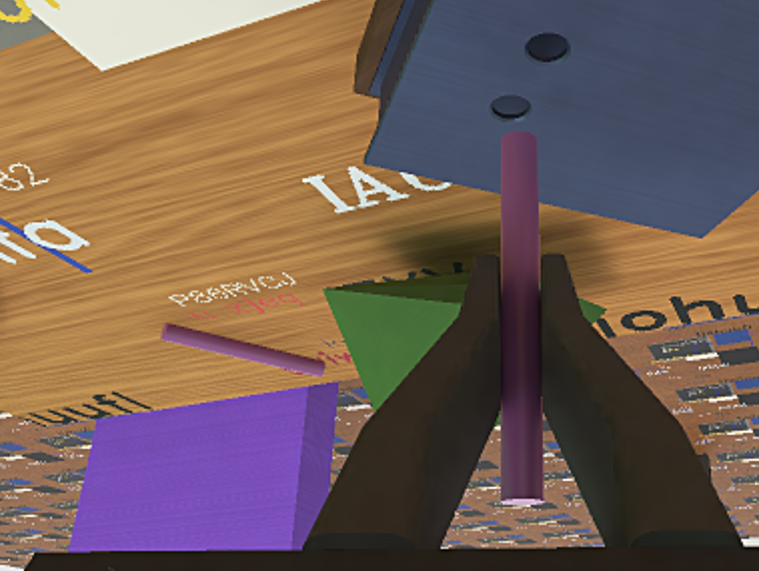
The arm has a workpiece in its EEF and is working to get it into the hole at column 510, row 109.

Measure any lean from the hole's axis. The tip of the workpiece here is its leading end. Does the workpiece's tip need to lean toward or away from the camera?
It needs to lean away from the camera.
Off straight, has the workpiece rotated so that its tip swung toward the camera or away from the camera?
Toward the camera
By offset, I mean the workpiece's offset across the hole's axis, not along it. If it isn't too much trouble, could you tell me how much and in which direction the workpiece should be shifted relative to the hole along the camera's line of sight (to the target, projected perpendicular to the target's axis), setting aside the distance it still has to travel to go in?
6.6 mm away from the camera
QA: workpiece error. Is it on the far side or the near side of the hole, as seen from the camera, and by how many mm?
Near side, 6.6 mm
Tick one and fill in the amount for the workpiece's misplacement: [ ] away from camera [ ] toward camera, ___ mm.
Toward camera, 6.6 mm
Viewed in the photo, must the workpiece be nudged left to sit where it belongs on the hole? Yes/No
Yes
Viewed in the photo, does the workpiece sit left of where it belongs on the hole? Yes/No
No
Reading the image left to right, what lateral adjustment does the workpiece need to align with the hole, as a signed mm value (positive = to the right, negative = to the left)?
-1.6 mm
